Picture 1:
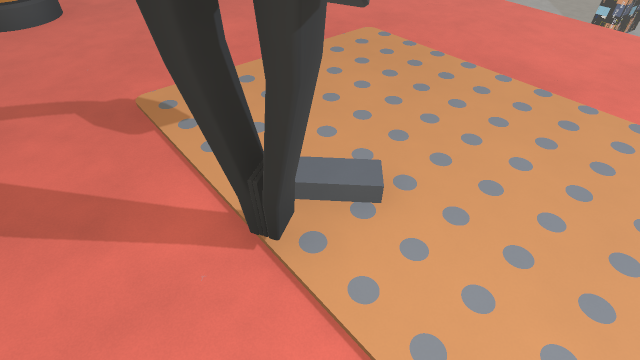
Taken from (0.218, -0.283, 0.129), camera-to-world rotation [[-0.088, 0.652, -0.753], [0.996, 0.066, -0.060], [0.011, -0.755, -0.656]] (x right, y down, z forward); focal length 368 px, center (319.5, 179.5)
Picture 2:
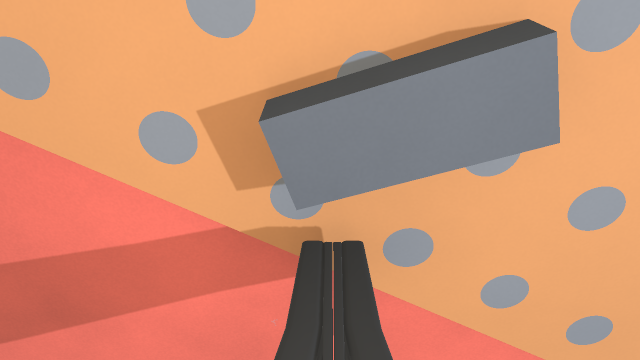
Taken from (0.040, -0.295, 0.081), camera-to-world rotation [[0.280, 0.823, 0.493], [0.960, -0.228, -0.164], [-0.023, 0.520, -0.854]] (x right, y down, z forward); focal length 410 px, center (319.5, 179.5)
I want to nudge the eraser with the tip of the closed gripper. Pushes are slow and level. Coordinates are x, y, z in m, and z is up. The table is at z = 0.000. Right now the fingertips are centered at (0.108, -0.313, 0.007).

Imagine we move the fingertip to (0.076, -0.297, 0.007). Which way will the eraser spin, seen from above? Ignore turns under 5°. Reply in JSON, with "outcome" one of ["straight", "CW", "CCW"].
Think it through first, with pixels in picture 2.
The push goes from (332, 267) to (366, 136).
In picture 2, it goes mostly up.
The center of mass is at (405, 120).
The push's line passes left of the center of mass.
Pushing up, left of the center of mass, turns it clockwise.
Answer: {"outcome": "CW"}
